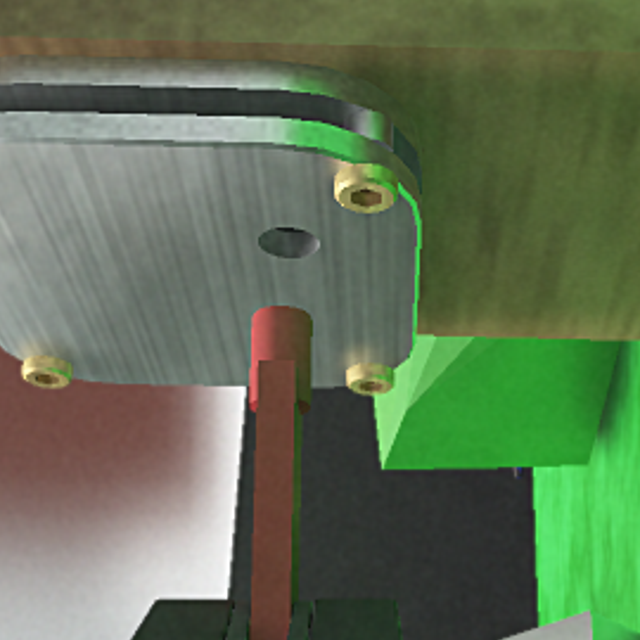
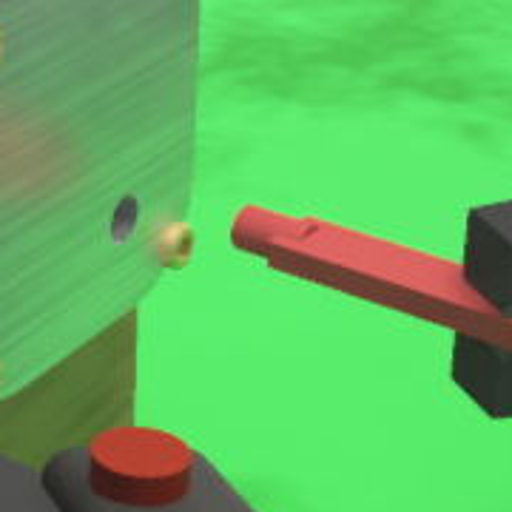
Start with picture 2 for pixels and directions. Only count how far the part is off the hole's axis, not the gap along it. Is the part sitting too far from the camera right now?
Yes

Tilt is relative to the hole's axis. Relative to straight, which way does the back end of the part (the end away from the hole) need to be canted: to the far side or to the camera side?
Far side

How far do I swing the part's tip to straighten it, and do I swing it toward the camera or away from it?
3°, toward the camera

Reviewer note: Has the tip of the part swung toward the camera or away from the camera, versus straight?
The tip has swung 3° away from the camera.

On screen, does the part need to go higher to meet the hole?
No

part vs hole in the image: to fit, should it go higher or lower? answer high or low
low

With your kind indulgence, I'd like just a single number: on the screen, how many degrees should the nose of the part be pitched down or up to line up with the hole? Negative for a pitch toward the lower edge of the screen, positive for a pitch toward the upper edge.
-3°

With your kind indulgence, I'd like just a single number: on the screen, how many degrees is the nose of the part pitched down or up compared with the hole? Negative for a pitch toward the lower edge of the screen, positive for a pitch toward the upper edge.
+3°
